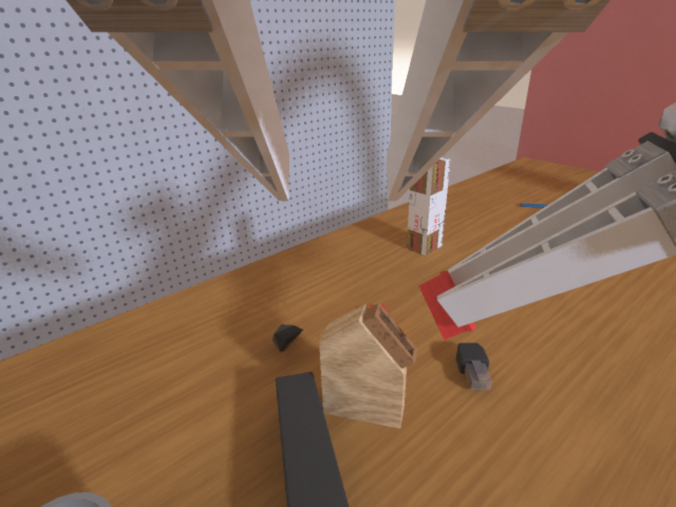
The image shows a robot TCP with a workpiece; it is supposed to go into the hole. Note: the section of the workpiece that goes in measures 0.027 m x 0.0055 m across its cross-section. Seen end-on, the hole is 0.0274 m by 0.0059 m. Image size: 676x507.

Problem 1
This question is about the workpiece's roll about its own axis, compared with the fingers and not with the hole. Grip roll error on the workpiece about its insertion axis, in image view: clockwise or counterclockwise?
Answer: clockwise
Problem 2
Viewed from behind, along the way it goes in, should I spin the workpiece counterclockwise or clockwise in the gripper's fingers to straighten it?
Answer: counterclockwise
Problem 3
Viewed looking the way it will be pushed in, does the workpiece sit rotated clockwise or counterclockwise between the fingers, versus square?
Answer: clockwise
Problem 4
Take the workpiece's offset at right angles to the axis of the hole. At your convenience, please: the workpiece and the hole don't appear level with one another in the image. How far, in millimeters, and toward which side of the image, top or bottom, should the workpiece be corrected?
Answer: Toward the bottom, 1.7 mm
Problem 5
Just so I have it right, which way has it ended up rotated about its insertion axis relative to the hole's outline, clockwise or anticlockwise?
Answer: Clockwise
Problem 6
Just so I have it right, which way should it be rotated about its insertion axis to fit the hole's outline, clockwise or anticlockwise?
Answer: Anticlockwise
